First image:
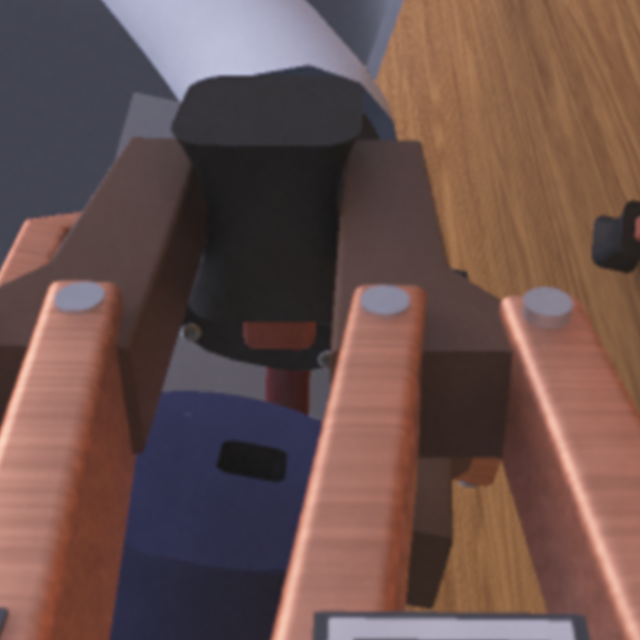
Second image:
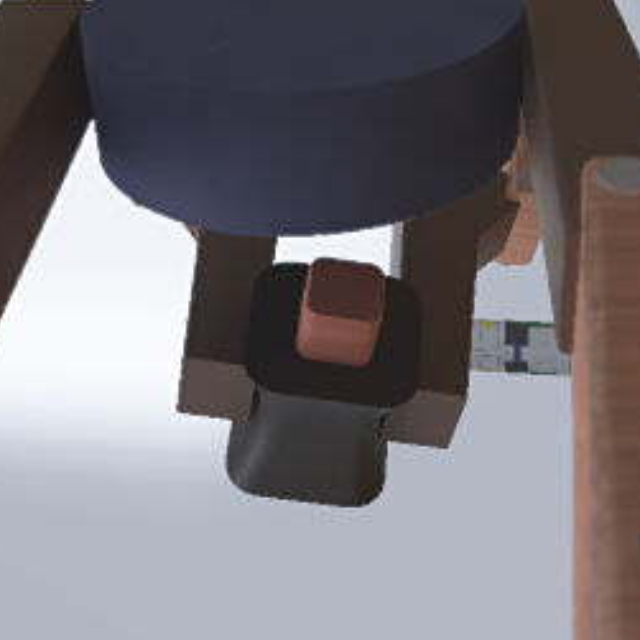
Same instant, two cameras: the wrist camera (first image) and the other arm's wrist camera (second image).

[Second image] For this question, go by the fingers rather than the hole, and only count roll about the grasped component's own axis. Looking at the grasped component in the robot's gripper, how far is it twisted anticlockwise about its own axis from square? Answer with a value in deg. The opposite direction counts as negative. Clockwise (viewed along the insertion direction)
0
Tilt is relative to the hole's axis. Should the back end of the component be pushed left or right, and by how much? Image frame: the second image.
Right, 10°
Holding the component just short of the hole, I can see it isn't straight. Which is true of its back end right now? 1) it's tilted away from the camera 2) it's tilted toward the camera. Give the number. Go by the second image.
1
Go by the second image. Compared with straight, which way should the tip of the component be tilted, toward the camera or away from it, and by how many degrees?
Away from the camera, 18°
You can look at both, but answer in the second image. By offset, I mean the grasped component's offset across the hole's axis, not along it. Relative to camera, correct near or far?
Near
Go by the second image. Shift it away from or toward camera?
Toward
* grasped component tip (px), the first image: [281, 328]
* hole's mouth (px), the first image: [253, 460]
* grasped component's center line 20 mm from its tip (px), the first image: [275, 205]
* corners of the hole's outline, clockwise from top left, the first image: [223, 438], [288, 450], [284, 484], [214, 471]
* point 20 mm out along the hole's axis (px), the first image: [279, 335]
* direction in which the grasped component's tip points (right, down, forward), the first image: [-0.01, 0.87, 0.50]
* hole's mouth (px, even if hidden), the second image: [337, 139]
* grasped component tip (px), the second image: [346, 288]
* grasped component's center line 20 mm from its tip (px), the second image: [323, 379]
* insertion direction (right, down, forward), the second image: [-0.01, -0.91, -0.41]
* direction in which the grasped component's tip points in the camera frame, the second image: [0.19, -0.74, -0.65]
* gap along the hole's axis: 22 mm
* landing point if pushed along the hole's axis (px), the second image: [339, 131]
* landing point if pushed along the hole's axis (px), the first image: [252, 467]
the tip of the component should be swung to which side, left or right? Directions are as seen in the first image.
left
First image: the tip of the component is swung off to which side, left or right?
right
